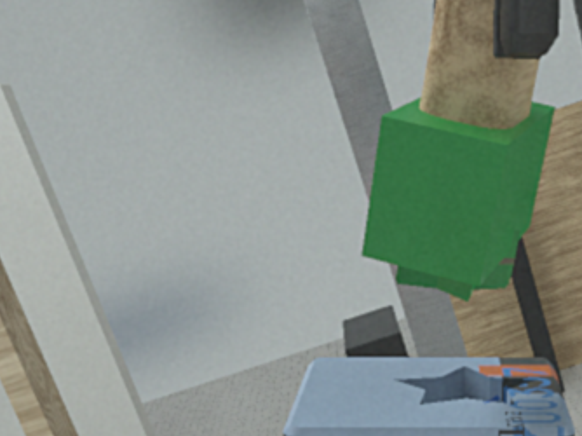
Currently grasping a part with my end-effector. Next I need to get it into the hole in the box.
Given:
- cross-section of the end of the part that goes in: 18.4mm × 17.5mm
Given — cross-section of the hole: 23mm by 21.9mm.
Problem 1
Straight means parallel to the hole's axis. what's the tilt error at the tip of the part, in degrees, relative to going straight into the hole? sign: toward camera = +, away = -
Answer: -7°
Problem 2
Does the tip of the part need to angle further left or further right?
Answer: Further right
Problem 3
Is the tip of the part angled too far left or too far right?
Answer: Too far left
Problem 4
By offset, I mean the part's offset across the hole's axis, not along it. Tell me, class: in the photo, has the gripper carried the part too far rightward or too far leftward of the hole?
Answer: It has carried it too far leftward.
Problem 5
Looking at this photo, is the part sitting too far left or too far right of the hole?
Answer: It's sitting too far left.
